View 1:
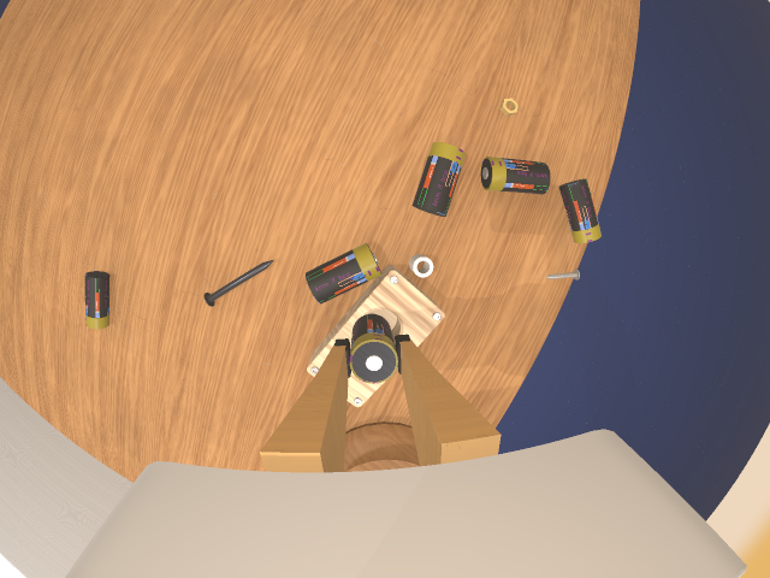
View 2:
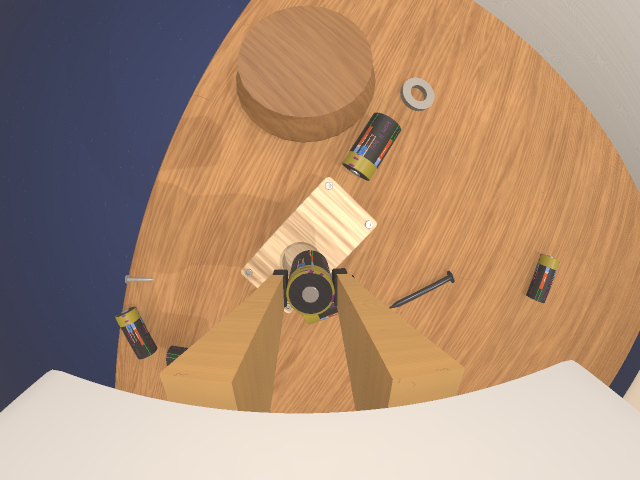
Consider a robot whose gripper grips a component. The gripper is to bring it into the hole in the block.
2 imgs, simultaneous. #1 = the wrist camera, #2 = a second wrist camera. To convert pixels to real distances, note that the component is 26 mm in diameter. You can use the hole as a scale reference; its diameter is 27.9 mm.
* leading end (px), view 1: (371, 332)
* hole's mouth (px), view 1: (381, 329)
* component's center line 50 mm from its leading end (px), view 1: (373, 362)
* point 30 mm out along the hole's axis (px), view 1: (383, 344)
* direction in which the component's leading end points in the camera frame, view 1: [-0.04, -0.21, 0.98]
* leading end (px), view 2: (310, 268)
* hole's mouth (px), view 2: (300, 263)
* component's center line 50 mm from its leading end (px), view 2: (310, 294)
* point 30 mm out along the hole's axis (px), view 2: (299, 275)
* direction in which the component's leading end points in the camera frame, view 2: [-0.01, -0.19, 0.98]
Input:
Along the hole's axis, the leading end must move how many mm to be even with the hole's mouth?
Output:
Unclear at this size: roughly 0 to 12 mm. A closer look would help.
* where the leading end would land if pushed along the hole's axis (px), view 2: (309, 264)
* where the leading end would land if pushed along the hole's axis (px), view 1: (371, 328)
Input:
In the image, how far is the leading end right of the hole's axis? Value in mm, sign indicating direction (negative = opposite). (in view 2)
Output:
6.7
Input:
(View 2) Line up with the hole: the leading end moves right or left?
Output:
left
